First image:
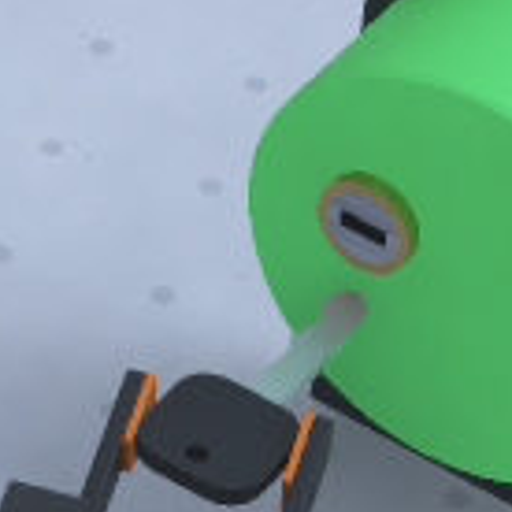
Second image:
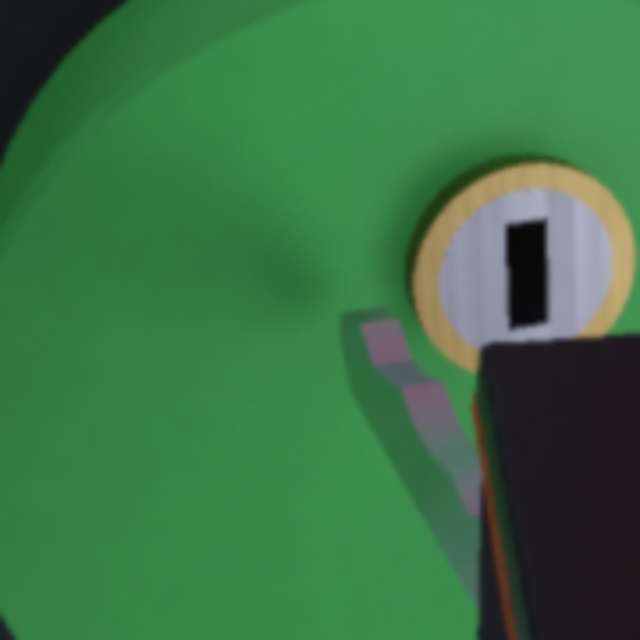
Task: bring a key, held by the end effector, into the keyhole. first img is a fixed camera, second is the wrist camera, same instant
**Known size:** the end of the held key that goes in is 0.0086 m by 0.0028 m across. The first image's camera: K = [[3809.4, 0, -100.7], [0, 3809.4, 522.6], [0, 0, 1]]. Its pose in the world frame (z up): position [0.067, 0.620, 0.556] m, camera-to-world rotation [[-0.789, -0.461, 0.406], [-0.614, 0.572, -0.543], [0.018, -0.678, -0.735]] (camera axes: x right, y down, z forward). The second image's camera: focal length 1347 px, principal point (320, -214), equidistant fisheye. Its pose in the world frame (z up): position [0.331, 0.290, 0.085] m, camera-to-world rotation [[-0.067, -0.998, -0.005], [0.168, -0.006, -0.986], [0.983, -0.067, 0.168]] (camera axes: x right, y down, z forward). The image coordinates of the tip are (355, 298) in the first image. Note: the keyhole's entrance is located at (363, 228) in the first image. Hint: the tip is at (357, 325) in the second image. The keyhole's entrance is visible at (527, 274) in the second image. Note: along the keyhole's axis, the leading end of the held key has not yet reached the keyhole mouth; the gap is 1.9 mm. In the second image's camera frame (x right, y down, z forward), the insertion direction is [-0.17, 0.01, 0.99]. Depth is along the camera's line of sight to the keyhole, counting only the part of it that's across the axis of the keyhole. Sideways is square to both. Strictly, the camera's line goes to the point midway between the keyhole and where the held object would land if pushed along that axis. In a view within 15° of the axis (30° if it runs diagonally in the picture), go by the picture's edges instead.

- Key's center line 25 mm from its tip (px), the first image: (280, 375)
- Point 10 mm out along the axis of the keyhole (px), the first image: (330, 259)
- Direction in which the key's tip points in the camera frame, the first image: [0.58, -0.55, 0.60]
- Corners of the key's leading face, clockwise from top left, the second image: (339, 313), (374, 308), (375, 338), (340, 342)
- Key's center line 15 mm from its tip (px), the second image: (414, 414)
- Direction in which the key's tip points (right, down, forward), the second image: [-0.23, -0.03, 0.97]
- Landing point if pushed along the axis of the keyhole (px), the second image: (352, 316)
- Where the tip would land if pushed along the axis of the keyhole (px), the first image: (361, 292)

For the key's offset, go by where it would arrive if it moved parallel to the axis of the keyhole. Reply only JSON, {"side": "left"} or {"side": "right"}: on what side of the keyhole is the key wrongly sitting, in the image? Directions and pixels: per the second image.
{"side": "left"}

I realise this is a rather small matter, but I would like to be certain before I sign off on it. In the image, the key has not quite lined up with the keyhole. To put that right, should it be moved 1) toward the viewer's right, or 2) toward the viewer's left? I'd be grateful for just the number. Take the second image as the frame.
1

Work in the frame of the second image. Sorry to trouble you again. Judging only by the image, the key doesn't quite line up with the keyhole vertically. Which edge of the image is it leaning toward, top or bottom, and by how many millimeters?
Bottom, 2 mm

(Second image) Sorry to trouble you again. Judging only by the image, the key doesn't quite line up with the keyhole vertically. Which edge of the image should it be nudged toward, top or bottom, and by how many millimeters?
Top, 2 mm

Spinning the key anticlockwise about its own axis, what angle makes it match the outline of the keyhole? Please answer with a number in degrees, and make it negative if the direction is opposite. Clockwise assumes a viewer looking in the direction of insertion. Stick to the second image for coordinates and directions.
+1.6

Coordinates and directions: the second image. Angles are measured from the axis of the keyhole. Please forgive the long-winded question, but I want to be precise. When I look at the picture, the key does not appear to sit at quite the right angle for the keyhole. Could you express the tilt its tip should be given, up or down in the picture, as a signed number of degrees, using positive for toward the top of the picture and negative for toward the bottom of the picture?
-2.3°

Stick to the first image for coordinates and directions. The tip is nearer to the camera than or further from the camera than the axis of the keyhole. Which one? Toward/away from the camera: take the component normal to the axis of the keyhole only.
Further

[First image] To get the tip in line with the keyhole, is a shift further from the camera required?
No
